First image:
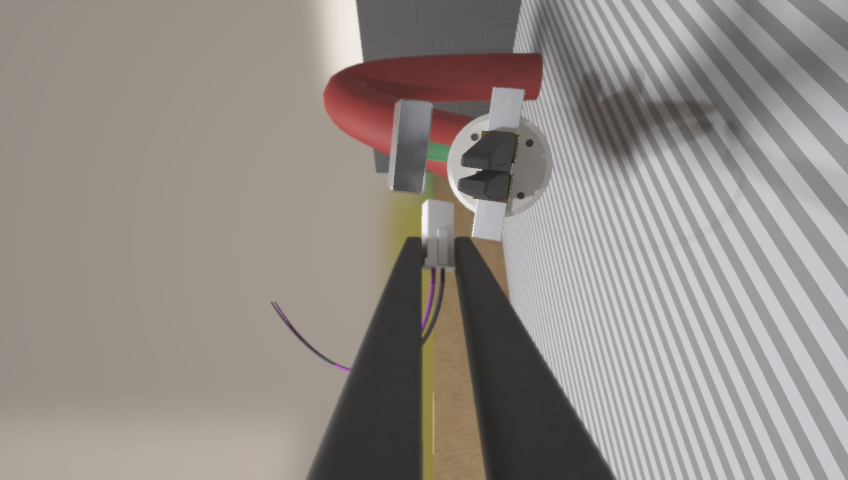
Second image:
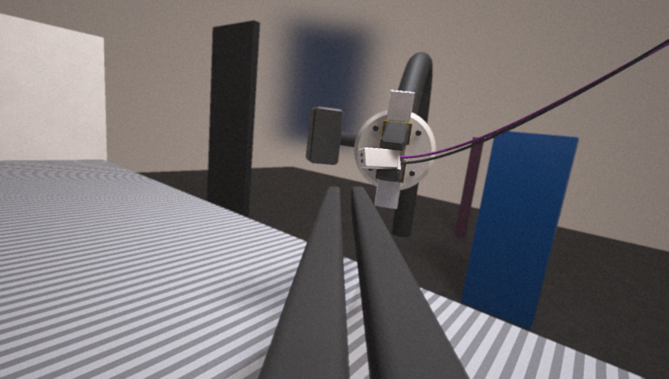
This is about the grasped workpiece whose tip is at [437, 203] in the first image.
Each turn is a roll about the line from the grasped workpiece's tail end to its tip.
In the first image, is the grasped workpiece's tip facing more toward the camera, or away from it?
away
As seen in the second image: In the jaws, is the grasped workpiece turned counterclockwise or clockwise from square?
counterclockwise
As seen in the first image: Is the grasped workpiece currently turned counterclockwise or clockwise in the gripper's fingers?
clockwise
